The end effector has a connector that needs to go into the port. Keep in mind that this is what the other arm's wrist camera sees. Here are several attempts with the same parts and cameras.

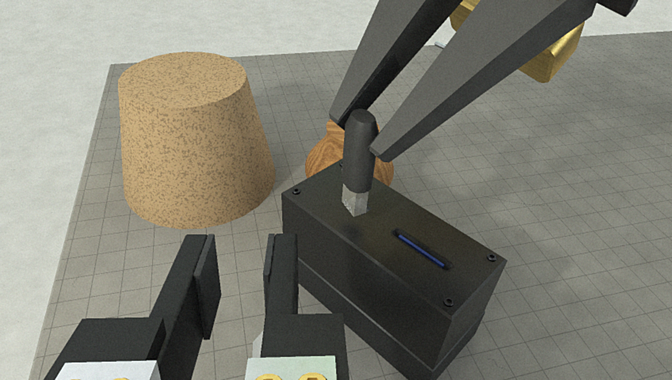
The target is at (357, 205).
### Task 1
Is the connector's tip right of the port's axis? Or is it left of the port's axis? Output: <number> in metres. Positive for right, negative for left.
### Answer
-0.0020
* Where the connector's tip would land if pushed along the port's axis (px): (352, 220)
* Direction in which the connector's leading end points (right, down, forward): [-0.05, 0.76, 0.65]
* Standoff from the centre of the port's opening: 0.0083 m

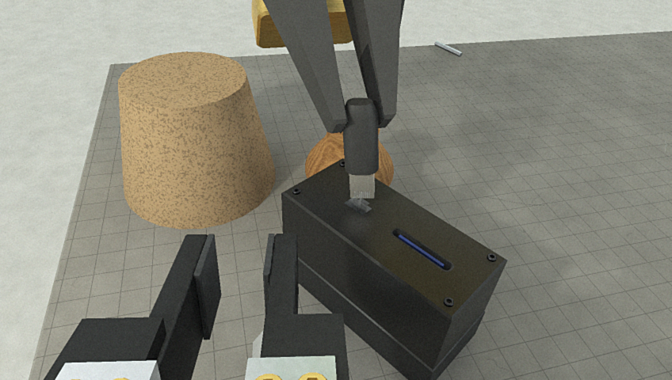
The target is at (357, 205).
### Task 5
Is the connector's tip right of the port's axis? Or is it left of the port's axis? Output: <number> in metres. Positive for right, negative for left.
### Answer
0.0017
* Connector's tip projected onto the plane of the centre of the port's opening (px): (361, 203)
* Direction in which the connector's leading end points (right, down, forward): [0.06, 0.82, 0.58]
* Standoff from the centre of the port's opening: 0.0057 m

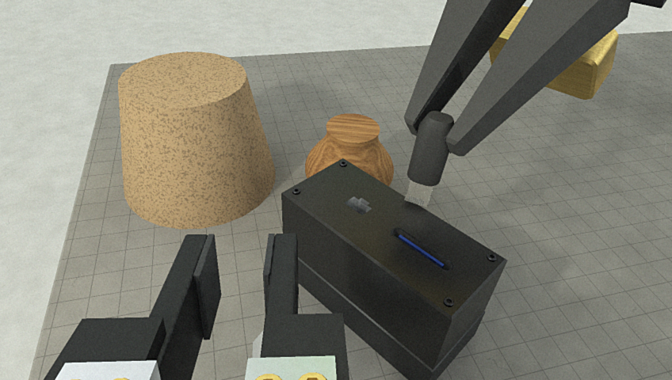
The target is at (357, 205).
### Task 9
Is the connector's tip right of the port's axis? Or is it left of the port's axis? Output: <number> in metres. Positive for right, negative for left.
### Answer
0.0285
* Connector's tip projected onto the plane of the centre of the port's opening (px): (416, 203)
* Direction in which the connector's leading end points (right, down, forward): [-0.09, 0.73, 0.67]
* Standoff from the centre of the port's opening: 0.0022 m

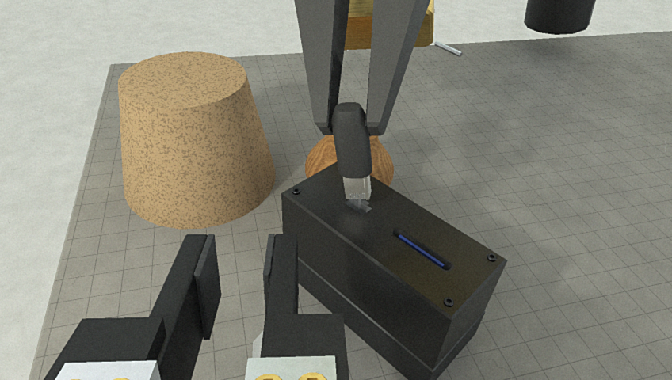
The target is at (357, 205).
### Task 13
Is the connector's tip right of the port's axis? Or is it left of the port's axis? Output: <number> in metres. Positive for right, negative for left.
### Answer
-0.0002
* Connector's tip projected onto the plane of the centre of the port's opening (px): (357, 203)
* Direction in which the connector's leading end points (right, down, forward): [0.13, 0.77, 0.63]
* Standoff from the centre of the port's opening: 0.0054 m

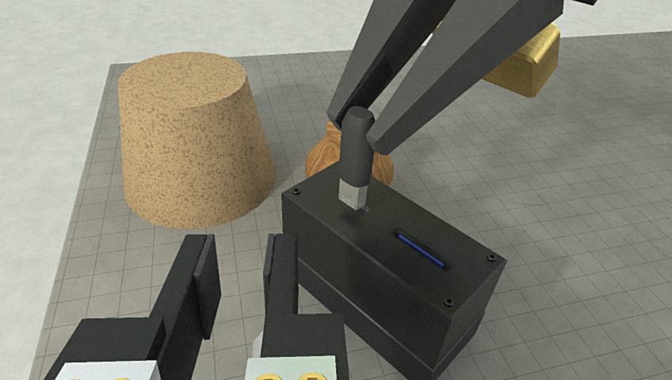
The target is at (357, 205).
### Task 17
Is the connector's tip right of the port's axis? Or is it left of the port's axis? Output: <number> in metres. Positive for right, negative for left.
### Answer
-0.0032
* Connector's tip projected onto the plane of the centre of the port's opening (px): (350, 210)
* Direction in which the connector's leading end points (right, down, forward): [-0.05, 0.76, 0.65]
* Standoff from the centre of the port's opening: 0.0060 m

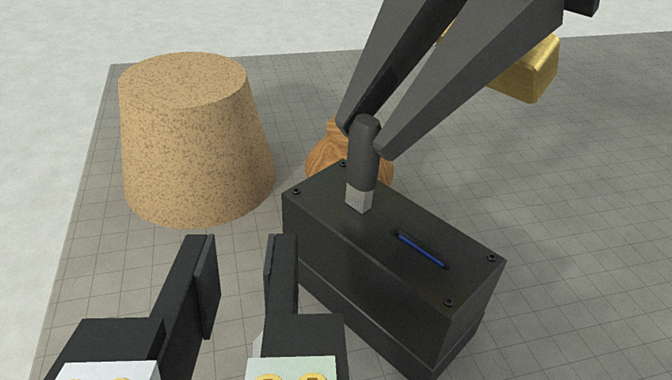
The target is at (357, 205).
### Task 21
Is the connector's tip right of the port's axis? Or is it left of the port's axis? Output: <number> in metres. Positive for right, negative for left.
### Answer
0.0000
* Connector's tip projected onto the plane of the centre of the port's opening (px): (357, 205)
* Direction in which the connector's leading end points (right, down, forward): [-0.05, 0.76, 0.65]
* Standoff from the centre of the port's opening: 0.0002 m

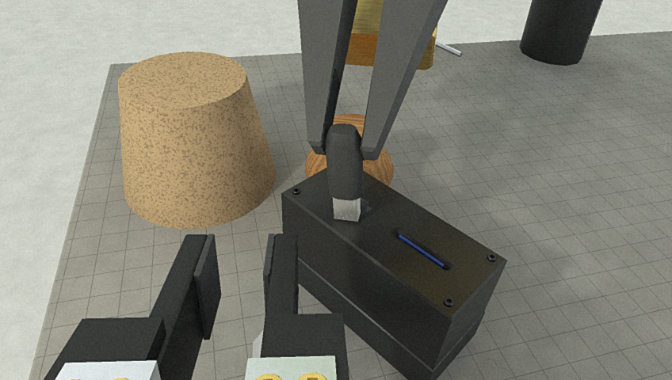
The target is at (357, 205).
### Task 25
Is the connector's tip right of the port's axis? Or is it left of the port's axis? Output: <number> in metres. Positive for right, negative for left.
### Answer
-0.0046
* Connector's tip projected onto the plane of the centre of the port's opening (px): (347, 217)
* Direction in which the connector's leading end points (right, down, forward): [0.05, 0.76, 0.65]
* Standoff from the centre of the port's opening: 0.0008 m

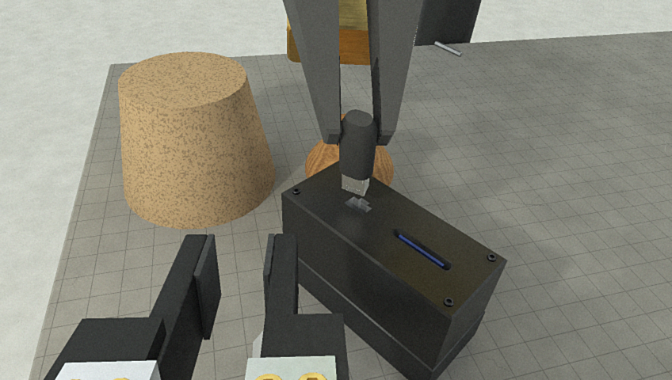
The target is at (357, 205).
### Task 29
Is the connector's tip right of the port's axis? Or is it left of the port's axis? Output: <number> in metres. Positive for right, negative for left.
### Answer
-0.0023
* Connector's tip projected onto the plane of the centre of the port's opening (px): (353, 201)
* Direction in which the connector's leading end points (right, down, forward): [0.00, 0.56, 0.83]
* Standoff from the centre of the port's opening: 0.0090 m
